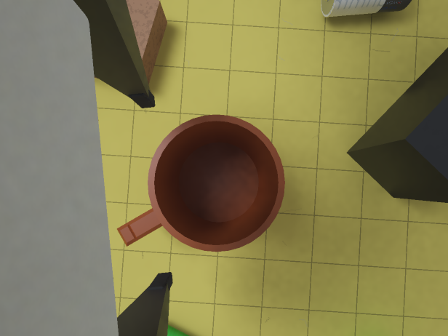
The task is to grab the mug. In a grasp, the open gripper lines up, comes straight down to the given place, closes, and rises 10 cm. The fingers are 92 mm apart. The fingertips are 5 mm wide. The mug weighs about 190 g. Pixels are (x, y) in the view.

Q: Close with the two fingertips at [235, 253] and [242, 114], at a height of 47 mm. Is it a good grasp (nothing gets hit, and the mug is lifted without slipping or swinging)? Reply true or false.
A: true
